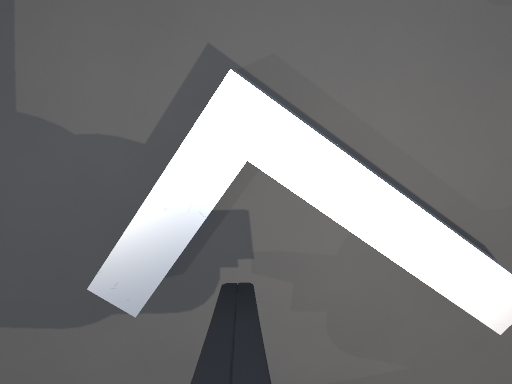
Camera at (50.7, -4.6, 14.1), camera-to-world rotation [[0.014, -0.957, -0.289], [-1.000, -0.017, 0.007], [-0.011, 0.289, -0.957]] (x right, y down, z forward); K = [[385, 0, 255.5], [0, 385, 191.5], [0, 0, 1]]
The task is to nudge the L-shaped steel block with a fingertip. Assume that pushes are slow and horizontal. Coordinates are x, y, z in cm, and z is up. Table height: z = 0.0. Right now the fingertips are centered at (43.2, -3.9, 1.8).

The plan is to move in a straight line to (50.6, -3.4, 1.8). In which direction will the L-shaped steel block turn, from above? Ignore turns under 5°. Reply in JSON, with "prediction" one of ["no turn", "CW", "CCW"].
{"prediction": "CW"}
